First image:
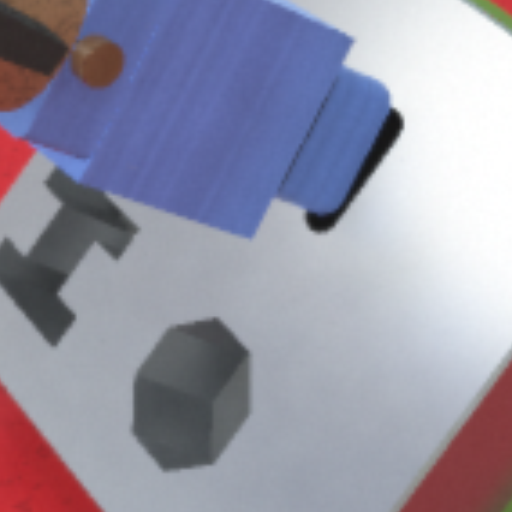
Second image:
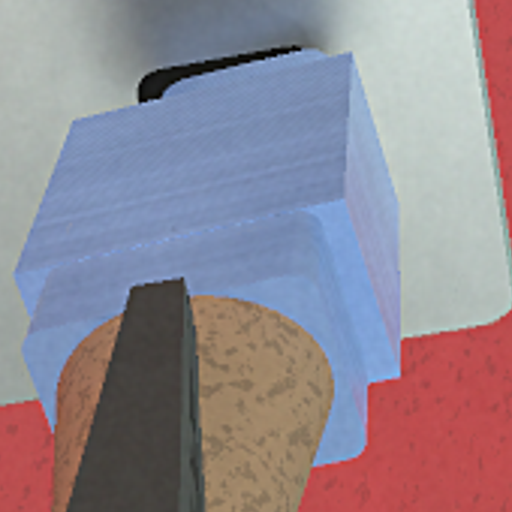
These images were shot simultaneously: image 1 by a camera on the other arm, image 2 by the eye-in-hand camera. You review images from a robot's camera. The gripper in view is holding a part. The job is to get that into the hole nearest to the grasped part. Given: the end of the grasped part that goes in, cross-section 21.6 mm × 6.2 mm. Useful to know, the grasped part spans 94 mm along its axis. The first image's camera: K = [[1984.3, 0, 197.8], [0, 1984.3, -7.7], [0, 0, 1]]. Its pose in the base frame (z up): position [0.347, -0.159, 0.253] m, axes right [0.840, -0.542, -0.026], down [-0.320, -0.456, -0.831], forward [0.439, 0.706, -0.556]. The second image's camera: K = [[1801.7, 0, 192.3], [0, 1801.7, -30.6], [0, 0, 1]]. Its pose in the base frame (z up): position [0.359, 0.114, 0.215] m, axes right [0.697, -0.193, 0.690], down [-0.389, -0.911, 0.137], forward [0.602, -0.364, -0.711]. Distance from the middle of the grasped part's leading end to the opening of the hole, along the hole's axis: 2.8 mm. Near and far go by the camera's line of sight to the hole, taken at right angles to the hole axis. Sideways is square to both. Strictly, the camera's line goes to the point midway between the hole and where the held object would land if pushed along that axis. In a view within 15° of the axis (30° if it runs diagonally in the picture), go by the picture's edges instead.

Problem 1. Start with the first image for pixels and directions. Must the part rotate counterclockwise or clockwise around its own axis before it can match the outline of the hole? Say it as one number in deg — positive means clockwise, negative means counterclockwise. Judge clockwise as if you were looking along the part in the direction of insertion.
6
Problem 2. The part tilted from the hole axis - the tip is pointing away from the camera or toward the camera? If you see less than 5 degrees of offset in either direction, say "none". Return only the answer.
none
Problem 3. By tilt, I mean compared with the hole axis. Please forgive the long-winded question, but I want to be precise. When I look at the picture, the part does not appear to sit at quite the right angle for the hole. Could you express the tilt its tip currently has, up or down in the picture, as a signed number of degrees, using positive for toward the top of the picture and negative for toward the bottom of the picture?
+5°
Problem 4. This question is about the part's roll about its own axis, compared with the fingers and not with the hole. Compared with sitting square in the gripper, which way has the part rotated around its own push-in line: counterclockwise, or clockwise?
It has rotated counterclockwise, by 7 degrees.
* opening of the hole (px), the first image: (353, 169)
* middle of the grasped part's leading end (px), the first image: (352, 148)
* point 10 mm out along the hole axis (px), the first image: (315, 148)
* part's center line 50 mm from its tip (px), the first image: (109, 52)
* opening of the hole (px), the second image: (228, 82)
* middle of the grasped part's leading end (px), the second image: (249, 87)
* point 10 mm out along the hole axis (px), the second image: (229, 120)
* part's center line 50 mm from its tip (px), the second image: (209, 310)
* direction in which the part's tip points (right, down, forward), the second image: [0.10, -0.35, 0.93]
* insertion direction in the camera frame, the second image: [0.00, -0.37, 0.93]
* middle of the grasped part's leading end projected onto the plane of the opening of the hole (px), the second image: (249, 76)
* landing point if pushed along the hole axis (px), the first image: (363, 154)
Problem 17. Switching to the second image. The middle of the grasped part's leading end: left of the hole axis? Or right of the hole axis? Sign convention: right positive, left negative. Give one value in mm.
2.5
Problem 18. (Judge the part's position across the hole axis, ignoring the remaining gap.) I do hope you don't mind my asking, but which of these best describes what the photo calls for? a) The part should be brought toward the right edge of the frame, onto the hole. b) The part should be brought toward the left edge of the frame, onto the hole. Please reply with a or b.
b
